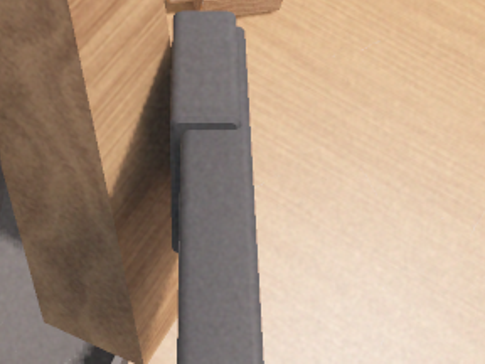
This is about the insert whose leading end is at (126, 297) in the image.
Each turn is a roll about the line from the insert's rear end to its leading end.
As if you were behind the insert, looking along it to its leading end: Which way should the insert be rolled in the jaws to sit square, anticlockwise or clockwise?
Anticlockwise
